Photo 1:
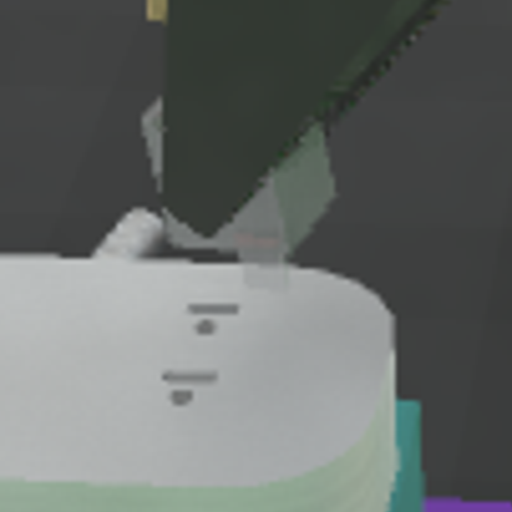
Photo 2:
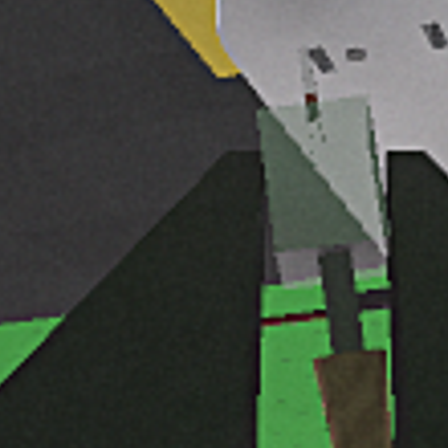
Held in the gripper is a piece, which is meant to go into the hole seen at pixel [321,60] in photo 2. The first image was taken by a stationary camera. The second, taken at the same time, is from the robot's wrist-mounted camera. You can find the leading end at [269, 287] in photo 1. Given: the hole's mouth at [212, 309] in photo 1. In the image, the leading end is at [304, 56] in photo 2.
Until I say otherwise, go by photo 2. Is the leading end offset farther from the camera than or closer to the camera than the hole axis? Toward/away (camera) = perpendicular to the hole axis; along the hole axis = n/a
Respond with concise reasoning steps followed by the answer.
Photo 2: leading end at [304, 56], hole at [321, 60]
Photo 1: leading end at [269, 287], hole at [212, 309]
Let g be the gap along the axis, d the offset away from photo 2's camera, and s the offset to the right in photo 2
s ≈ -1.7 mm
In photo 2 it looks -0.4 mm out along the axis: 0.85 g + 0.52 d = -0.4
In photo 1 it looks 5.3 mm across the axis (right is positive): -0.87 d - 0.5 s = 5.3
Solving: g = 2.7 mm, d = -5.1 mm
=> closer
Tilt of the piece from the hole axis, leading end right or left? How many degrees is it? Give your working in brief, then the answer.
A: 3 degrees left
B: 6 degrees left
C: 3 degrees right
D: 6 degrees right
Leading end at [304, 56]
30 mm back along its center line: [349, 357]
If it were straight, that would be at [314, 349]
The difference has a component of 34.4 px right
At about 11.4 px/mm, that's 34.4 / 11.4 = 3.0 mm
Its back end leans asin(3.0 / 30) = 6° that way, so its leading end points left
=> B
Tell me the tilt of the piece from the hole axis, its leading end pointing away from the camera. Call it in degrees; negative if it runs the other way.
-7
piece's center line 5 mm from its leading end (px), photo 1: [259, 242]
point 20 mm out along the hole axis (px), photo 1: [203, 121]
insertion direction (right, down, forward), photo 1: [-0.01, 0.92, 0.39]
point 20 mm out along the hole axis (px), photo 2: [329, 241]
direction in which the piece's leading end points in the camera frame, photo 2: [-0.14, -0.86, 0.50]
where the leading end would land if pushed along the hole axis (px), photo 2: [304, 33]
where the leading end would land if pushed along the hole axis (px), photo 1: [270, 311]
